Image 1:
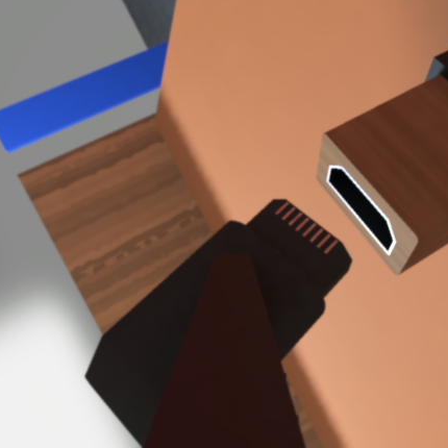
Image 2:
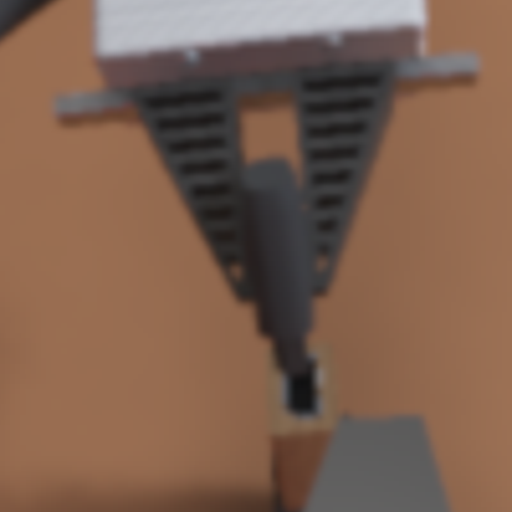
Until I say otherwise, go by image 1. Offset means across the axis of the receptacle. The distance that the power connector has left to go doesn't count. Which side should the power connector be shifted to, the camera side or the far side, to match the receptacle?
The far side, 1.0 mm.
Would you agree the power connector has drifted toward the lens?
Yes
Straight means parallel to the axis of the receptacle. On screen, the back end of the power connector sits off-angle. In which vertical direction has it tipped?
Down
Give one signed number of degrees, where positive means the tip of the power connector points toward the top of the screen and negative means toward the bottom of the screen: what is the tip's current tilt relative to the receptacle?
14
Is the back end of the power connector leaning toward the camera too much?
Yes
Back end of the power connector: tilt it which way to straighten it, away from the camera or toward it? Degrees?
Away from the camera, 6°
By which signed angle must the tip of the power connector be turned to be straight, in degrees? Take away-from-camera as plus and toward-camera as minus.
-6°
